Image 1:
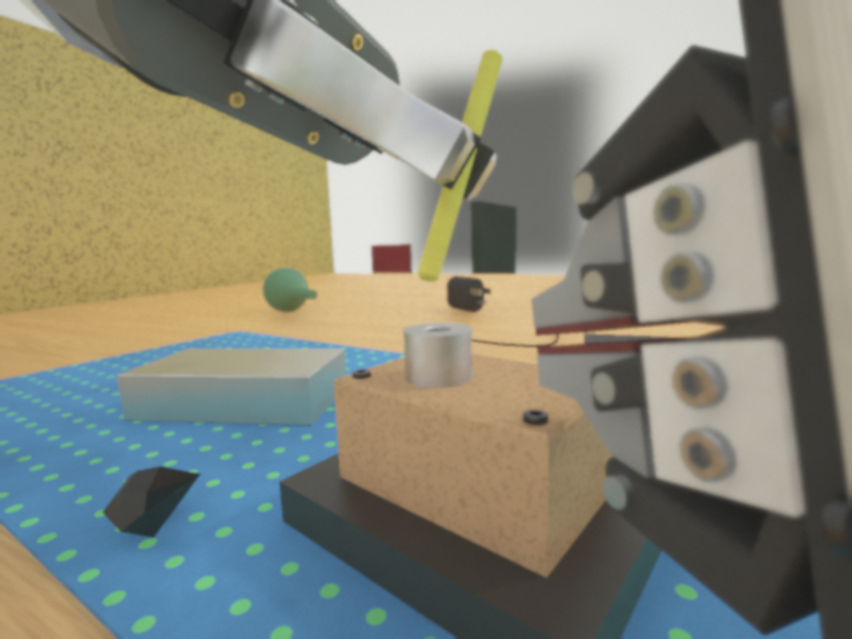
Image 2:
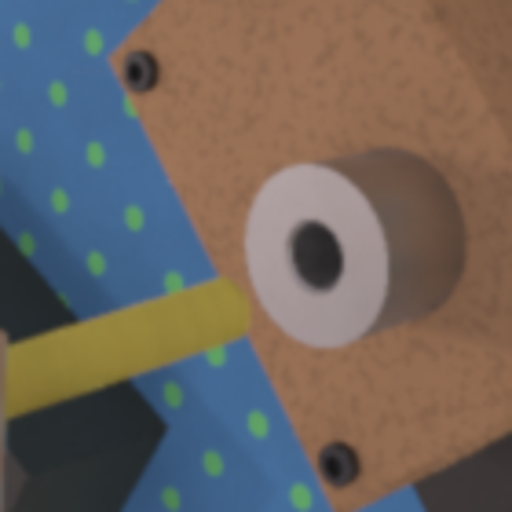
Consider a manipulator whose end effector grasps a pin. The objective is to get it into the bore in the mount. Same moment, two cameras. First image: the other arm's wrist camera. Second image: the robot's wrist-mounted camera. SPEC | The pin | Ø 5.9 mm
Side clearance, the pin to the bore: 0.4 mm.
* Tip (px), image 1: [426, 280]
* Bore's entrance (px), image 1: [437, 328]
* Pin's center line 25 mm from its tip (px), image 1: [452, 192]
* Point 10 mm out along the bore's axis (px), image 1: [436, 291]
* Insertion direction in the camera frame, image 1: [0.03, 0.98, 0.18]
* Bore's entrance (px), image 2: [313, 257]
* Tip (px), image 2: [241, 304]
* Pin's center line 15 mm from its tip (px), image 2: [89, 355]
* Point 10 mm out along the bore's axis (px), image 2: [245, 276]
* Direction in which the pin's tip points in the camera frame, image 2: [0.94, -0.27, 0.22]
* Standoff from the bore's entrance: 12.9 mm
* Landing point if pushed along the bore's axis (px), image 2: [330, 277]
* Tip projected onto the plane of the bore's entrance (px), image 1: [428, 328]

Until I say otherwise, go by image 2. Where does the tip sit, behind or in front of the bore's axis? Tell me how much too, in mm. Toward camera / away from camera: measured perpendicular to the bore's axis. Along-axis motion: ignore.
In front, 1.4 mm

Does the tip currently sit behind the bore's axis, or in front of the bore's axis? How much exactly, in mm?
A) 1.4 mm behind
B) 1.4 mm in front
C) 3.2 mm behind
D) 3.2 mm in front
B

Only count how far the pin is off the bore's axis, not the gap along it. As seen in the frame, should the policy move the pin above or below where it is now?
Above

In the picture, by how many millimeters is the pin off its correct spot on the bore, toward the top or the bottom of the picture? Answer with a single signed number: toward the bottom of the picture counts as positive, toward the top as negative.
+2.4 mm

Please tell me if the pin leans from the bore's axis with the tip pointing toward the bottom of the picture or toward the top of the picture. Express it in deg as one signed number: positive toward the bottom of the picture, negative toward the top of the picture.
-3

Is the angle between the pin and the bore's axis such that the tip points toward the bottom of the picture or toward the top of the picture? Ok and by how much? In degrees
Up, 3°

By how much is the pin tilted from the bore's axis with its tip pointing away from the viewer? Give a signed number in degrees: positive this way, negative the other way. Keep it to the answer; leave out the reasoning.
-24
